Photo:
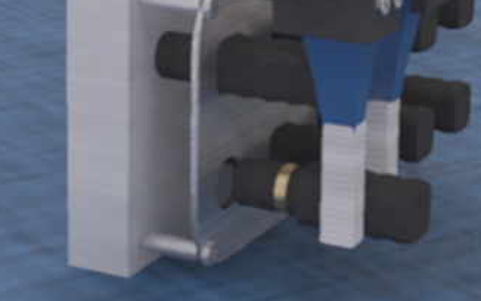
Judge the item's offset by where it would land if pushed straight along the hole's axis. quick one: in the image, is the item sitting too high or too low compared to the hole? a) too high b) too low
a
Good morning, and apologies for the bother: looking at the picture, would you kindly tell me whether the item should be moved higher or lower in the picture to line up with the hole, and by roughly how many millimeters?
Lower, by 1.1 mm
